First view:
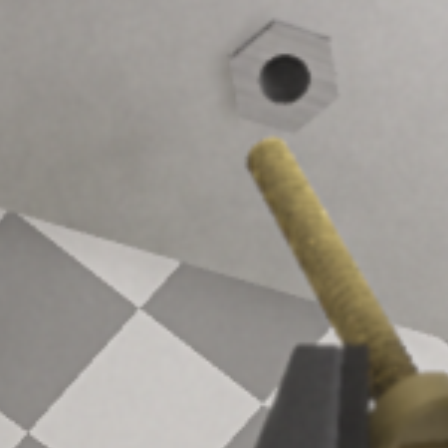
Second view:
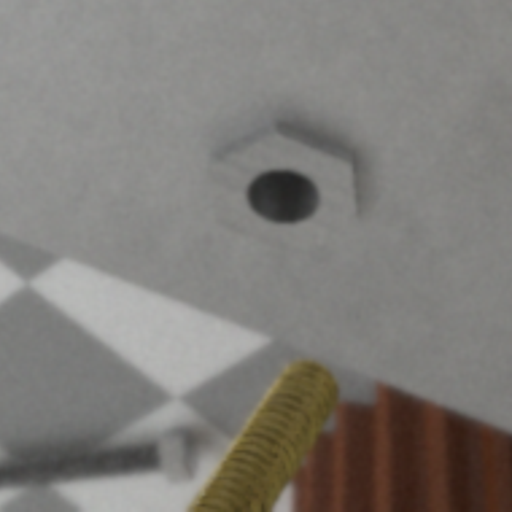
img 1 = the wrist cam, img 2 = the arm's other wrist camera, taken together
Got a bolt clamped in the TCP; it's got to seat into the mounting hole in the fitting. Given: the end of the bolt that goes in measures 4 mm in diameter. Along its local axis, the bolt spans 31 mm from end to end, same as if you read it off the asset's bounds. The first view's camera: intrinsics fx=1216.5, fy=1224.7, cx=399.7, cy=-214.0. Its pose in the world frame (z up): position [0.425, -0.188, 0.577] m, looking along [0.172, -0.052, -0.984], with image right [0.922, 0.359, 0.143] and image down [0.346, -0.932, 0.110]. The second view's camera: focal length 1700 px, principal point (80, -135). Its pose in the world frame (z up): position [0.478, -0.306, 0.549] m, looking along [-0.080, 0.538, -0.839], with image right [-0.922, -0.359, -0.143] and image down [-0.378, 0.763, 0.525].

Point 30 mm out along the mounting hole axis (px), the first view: (303, 212)
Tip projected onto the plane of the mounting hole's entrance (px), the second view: (318, 195)
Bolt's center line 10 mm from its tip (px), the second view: (256, 469)
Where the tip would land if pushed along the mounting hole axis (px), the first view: (260, 84)
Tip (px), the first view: (266, 154)
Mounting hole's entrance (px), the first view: (284, 79)
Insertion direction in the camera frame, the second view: [0.14, -0.52, 0.84]
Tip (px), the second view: (311, 386)

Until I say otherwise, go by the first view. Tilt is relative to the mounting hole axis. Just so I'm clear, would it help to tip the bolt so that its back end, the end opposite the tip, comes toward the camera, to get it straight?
Yes

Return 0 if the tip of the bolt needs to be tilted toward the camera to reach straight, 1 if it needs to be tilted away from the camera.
1
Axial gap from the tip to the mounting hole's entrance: 17.5 mm

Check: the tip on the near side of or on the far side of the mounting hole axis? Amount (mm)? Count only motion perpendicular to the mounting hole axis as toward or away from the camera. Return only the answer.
Far side, 0.2 mm
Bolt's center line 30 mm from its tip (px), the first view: (419, 430)
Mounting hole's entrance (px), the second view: (283, 196)
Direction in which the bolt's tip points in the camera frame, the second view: [0.44, -0.22, 0.87]

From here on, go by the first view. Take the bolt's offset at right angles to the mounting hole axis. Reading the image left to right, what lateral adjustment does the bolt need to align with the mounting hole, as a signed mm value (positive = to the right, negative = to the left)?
+2.5 mm

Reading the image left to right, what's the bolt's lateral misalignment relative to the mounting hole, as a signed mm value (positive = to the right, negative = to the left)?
-2.5 mm
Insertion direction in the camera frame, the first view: [-0.14, -0.11, 0.98]
